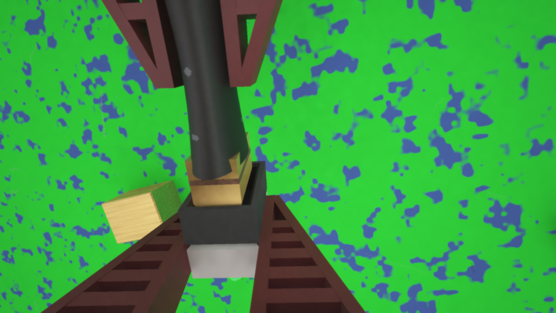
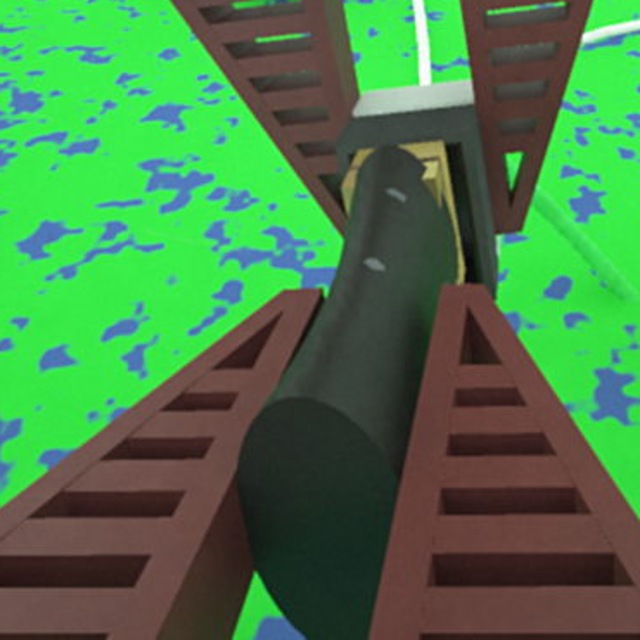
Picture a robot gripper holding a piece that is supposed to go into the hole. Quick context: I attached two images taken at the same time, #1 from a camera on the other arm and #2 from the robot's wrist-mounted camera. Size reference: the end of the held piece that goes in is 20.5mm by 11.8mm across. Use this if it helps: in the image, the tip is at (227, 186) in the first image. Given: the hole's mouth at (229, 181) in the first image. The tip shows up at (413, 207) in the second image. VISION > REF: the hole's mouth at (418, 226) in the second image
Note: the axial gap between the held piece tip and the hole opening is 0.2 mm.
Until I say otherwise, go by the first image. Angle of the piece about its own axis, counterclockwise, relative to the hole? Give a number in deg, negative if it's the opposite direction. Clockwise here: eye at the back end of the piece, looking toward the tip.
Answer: 0
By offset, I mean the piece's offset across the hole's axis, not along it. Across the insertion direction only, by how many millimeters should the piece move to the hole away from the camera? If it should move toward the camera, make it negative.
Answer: +3 mm
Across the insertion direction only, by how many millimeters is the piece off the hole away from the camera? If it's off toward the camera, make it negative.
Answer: -3 mm
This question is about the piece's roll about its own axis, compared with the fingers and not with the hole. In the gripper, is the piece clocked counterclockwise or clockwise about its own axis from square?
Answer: Counterclockwise
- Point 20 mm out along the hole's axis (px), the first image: (220, 115)
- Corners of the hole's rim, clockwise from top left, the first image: (215, 165), (257, 164), (247, 203), (191, 204)
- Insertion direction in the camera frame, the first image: [0.04, 0.93, 0.36]
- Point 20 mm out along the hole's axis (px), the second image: (398, 307)
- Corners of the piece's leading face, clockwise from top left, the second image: (362, 150), (442, 141), (462, 262), (387, 269)
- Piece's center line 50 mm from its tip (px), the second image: (344, 487)
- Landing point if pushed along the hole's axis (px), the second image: (413, 207)
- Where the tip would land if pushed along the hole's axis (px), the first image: (227, 186)
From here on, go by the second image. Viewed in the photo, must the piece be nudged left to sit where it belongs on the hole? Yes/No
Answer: No
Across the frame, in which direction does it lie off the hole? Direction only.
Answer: left
